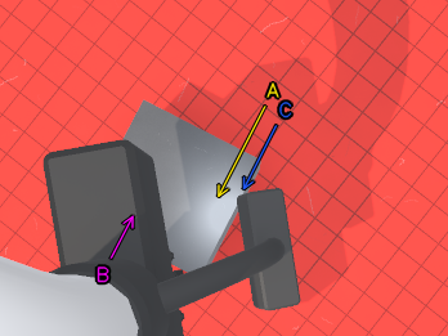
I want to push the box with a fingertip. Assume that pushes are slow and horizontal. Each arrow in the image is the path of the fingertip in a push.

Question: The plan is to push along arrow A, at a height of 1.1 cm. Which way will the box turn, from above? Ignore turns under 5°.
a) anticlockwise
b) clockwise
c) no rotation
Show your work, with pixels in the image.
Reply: The push goes from (265, 106) to (218, 196).
In the image, it goes mostly down.
The center of mass is at (176, 191). Projected to the push's height, it's at (180, 193).
The push's line passes right of the center of mass.
Pushing down, right of the center of mass, turns it clockwise.
Answer: b
